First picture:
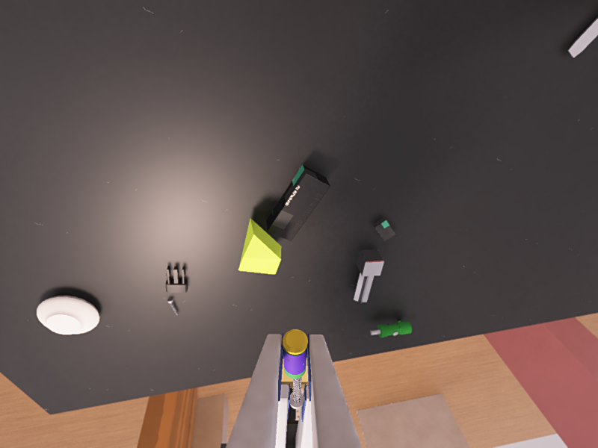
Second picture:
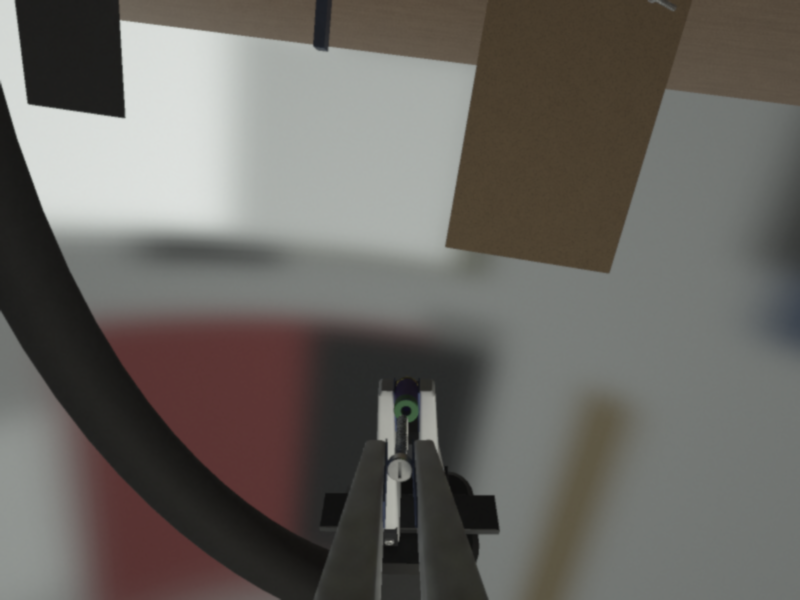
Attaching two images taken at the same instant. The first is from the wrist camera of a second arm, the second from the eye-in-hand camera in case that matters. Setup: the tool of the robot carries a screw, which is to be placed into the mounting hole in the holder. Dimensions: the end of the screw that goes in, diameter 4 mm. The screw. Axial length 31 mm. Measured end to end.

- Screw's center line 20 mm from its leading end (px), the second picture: (400, 449)
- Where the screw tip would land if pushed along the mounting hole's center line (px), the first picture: (297, 367)
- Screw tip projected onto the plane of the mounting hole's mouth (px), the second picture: (403, 410)
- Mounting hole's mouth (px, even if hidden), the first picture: (295, 367)
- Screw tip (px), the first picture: (297, 375)
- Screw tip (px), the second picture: (402, 419)
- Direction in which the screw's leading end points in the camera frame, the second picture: [0.03, -0.18, 0.98]
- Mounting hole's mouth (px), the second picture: (406, 411)
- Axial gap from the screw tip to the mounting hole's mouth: 7.3 mm
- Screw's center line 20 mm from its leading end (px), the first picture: (296, 392)
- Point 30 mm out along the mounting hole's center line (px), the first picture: (294, 394)
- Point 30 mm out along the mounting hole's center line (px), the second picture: (404, 455)
